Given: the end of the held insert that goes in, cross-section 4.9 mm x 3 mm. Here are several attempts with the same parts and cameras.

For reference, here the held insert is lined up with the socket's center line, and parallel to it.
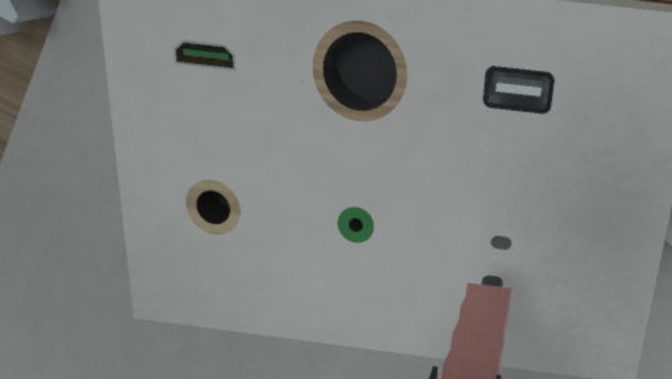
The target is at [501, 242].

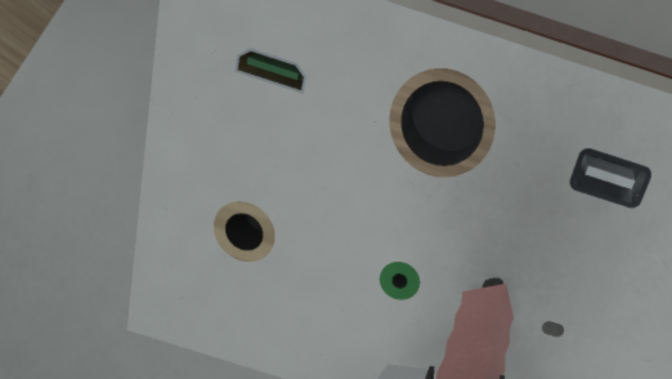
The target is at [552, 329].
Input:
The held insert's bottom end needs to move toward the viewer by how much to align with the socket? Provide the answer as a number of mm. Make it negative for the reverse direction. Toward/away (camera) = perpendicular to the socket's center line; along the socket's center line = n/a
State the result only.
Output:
-10.7
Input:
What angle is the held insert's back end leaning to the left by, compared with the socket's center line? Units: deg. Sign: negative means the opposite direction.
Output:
0

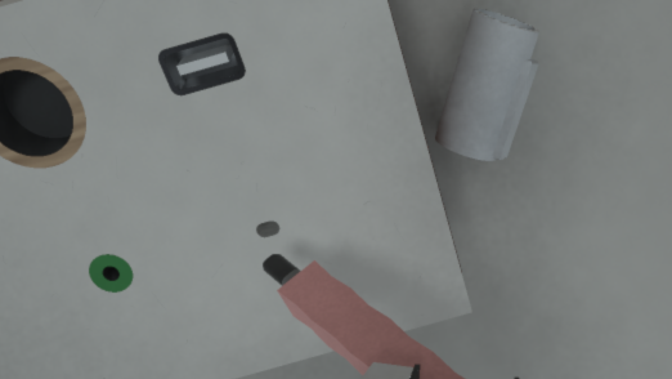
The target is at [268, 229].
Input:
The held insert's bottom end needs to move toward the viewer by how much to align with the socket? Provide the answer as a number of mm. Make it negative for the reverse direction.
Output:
-2.3
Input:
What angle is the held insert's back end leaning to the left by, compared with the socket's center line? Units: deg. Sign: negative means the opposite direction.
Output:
-34
